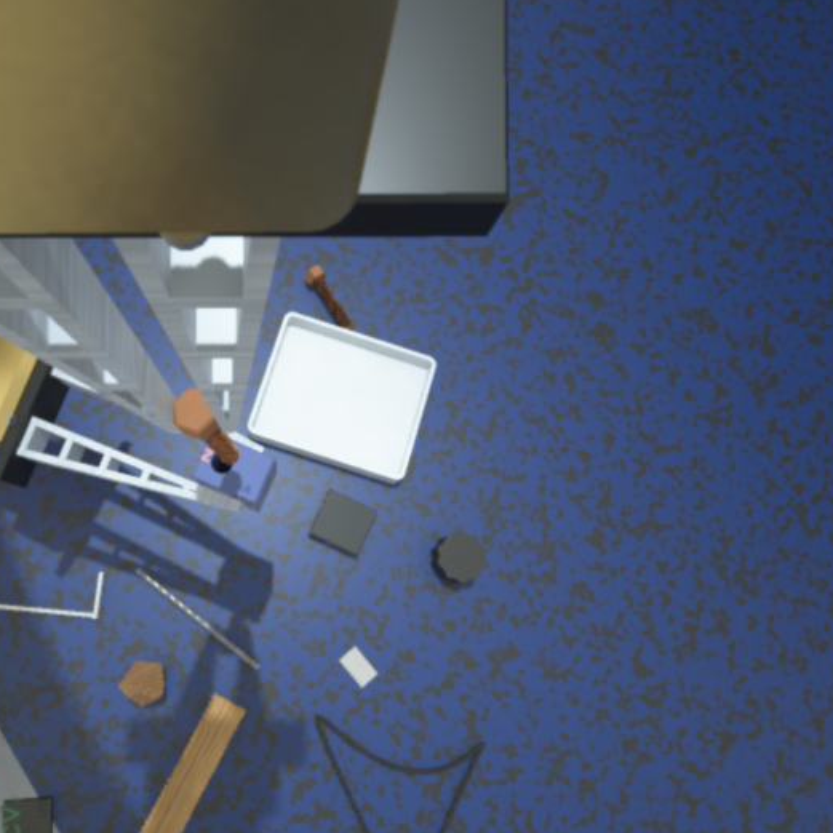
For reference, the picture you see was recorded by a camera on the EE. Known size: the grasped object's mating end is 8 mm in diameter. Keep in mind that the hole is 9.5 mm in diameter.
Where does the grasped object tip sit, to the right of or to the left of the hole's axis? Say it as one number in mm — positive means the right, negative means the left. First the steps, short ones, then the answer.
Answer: Tip at (230, 454), hole at (221, 462)
Gap along the axis ≈ 15.2 mm
Pushed straight in, it lands at (234, 461)
Its miss has a component of 12.1 px to the right
Scale that way ≈ 2.37 px/mm
Offset = 12.1 / 2.37 = 5.1 mm
Answer: 5.1
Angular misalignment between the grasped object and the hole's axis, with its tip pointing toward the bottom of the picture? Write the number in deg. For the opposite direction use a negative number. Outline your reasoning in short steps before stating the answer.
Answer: Tip at (230, 454)
50 mm back along its center line: (195, 412)
If it were straight, that would be at (213, 423)
The difference has a component of 10.9 px toward the top of the picture
At about 3.37 px/mm, that's 10.9 / 3.37 = 3.2 mm
Its rear end leans asin(3.2 / 50) = 4° that way, so its tip points toward the bottom of the picture
Answer: 4
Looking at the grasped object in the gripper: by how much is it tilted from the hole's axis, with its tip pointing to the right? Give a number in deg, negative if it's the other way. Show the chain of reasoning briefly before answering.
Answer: Tip at (230, 454)
50 mm back along its center line: (195, 412)
If it were straight, that would be at (213, 423)
The difference has a component of 18.1 px to the left
At about 3.39 px/mm, that's 18.1 / 3.39 = 5.3 mm
Its rear end leans asin(5.3 / 50) = 6° that way, so its tip points to the right
Answer: 6
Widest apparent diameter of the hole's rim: 22 px
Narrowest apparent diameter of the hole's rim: 22 px
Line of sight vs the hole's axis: 12 degrees
